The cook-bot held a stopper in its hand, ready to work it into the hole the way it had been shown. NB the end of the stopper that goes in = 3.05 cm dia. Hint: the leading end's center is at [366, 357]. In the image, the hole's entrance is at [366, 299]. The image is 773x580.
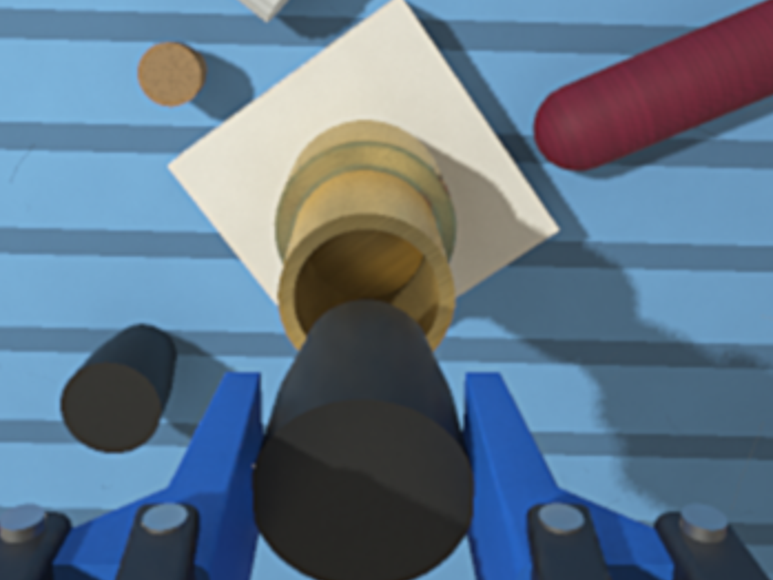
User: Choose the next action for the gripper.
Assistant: Swing the stopper's tail end 4 degrees to the near side, pivoting on its leading end. Shift the stopper 5.2 mm to the near side. Then guide it straight in.
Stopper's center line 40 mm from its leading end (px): [362, 490]
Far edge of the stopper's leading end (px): [367, 412]
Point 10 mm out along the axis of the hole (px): [366, 317]
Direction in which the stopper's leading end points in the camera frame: [0.02, -0.32, 0.95]
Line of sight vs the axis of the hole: 21 degrees
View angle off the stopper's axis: 28 degrees
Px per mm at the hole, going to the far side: 4.5
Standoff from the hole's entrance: 17.7 mm
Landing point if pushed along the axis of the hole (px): [366, 322]
